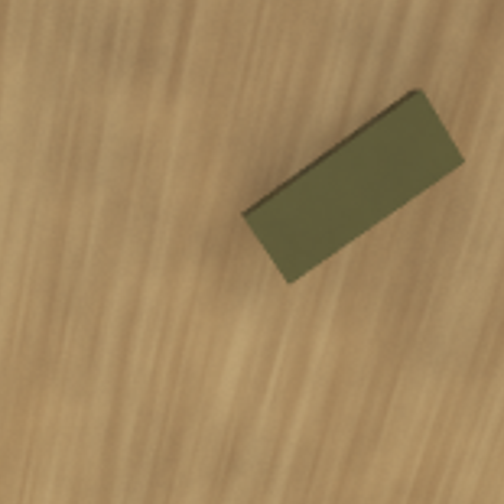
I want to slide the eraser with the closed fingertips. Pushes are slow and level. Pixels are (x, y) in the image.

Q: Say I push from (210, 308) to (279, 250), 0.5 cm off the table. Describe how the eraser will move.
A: It slides along with almost no turn.
